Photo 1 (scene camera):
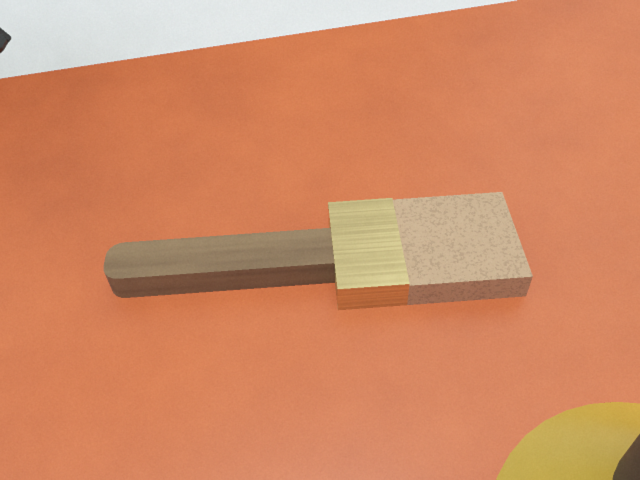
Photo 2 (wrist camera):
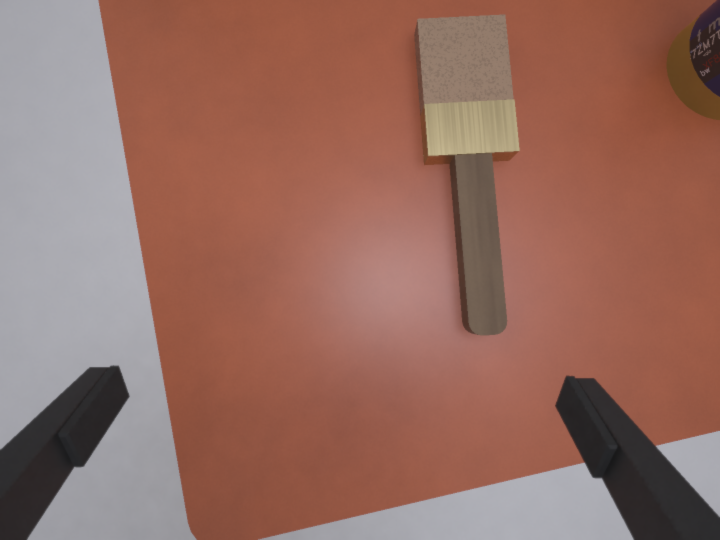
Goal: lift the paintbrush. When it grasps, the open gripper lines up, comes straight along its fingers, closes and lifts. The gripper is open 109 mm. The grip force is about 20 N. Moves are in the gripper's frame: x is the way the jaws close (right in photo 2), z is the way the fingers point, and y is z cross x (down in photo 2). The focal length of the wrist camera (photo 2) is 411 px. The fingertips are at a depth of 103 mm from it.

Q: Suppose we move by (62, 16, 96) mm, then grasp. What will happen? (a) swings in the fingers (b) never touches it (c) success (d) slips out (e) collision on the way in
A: c
